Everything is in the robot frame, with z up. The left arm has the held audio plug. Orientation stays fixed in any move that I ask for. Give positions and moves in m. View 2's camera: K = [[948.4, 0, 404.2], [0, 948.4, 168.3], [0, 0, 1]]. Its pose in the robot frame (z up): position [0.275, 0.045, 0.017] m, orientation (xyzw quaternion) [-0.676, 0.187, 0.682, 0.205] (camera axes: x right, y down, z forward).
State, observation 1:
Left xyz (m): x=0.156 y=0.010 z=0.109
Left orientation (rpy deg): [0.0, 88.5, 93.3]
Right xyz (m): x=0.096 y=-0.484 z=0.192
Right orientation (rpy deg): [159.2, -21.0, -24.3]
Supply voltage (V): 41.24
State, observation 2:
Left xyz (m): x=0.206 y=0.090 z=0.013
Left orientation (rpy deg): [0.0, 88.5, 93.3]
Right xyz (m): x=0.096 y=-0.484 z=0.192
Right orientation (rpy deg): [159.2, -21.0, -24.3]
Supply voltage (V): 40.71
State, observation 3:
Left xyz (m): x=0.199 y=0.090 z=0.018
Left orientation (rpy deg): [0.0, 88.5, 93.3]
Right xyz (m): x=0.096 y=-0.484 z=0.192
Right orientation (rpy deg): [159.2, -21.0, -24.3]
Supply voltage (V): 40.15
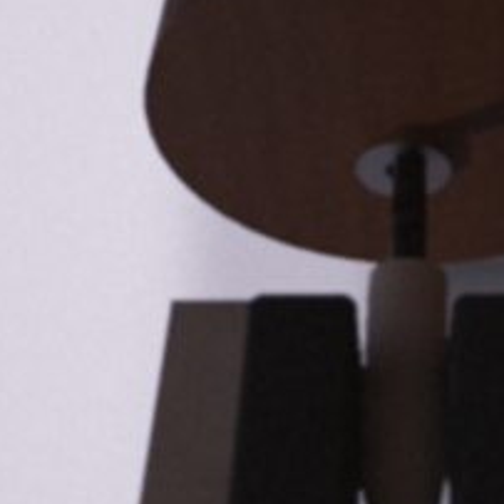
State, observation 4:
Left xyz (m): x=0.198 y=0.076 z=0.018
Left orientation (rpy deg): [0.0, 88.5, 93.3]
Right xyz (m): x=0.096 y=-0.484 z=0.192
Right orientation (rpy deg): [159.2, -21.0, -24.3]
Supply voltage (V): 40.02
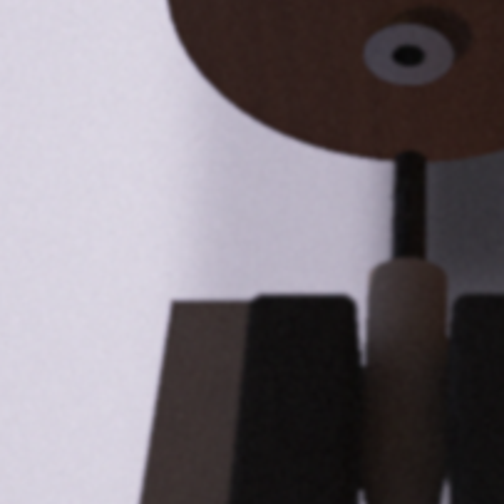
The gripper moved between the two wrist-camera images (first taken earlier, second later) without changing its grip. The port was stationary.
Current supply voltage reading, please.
40.02 V
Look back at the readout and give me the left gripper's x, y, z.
x=0.198 y=0.076 z=0.018
